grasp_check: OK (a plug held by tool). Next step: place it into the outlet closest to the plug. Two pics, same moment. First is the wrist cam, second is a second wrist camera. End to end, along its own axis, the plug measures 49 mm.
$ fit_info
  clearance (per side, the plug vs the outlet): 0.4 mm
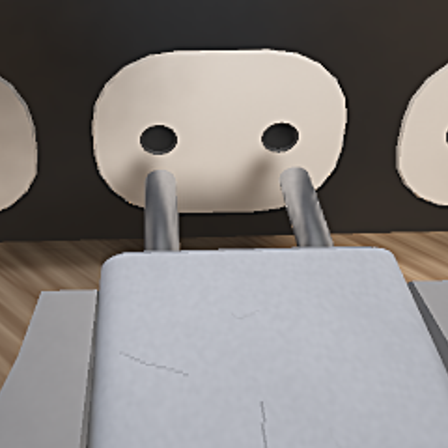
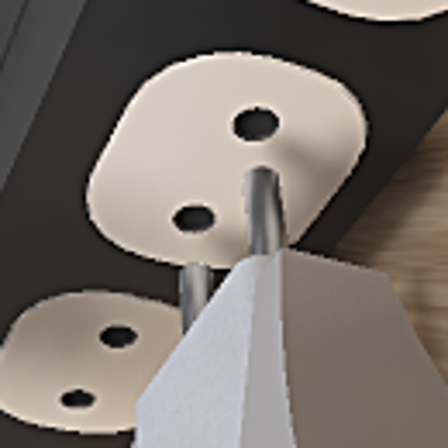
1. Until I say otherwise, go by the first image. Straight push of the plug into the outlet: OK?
Yes. It's lined up and straight, so slide it straight in.
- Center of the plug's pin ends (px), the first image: (227, 177)
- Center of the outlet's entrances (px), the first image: (219, 139)
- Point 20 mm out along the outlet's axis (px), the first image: (236, 242)
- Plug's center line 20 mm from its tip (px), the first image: (248, 304)
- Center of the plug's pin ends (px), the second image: (226, 225)
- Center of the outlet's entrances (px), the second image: (223, 174)
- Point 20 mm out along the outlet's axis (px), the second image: (234, 297)
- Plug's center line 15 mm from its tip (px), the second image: (235, 324)
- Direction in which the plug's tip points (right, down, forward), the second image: [-0.06, -0.74, 0.67]
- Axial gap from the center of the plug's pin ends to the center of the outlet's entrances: 0.009 m
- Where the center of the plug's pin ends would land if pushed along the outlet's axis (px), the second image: (221, 173)
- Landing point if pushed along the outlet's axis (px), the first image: (220, 137)
